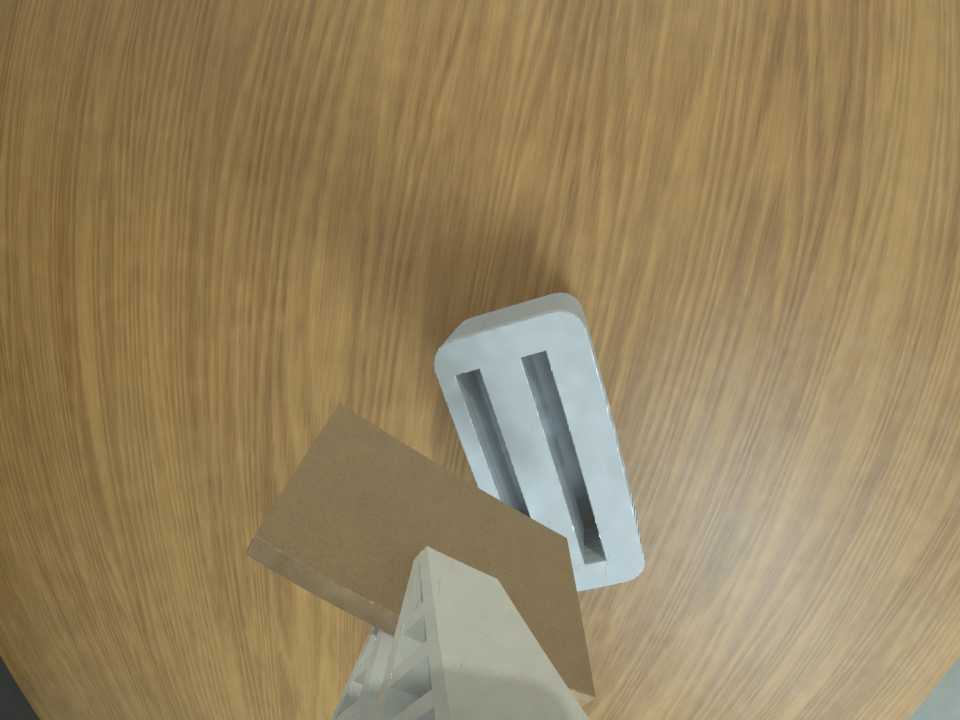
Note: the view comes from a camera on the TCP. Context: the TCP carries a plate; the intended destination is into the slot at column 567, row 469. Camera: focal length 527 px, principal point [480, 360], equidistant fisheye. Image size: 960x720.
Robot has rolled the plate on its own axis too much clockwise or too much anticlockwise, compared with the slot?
anticlockwise
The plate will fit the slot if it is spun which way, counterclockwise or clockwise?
clockwise
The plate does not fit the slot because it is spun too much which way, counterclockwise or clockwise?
counterclockwise
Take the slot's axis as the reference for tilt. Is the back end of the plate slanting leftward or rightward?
It slants rightward.
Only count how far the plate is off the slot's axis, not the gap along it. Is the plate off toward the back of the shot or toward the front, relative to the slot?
Toward the front
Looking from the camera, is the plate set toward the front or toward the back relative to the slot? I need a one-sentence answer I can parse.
It is set toward the front.
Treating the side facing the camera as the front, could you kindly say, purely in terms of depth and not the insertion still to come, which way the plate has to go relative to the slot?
Toward the back
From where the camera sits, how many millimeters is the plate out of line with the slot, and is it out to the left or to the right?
30 mm, to the left
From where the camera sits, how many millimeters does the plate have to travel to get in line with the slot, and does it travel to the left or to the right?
30 mm, to the right
